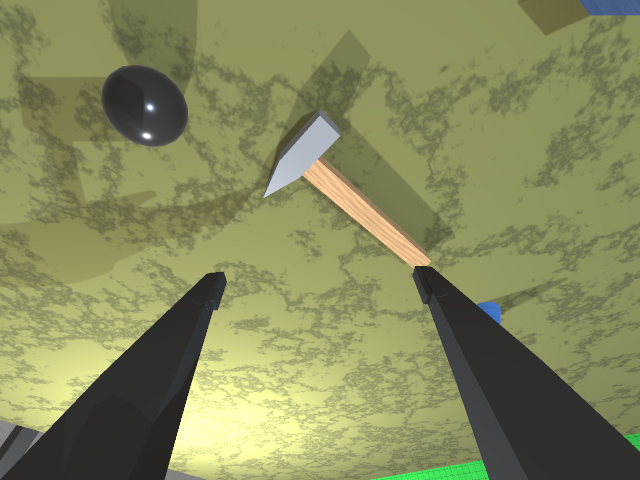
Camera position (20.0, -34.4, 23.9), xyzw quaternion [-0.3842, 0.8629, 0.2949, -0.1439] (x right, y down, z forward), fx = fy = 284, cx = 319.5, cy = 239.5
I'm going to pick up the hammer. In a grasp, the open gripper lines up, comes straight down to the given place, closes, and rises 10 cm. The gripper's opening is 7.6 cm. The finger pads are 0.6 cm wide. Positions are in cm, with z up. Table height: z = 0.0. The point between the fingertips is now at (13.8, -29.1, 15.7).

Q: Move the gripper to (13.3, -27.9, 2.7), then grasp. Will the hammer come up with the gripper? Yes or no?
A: No

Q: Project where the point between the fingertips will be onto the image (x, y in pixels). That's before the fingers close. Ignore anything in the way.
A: (308, 166)

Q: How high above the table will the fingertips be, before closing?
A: 2.7 cm
